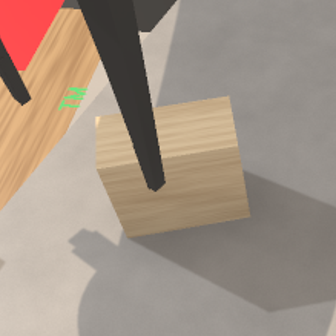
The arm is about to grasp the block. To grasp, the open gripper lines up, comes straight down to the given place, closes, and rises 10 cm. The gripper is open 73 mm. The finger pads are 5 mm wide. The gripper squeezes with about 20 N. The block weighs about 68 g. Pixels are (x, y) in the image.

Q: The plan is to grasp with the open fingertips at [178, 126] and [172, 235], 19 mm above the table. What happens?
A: It's held firmly, and lifts cleanly.
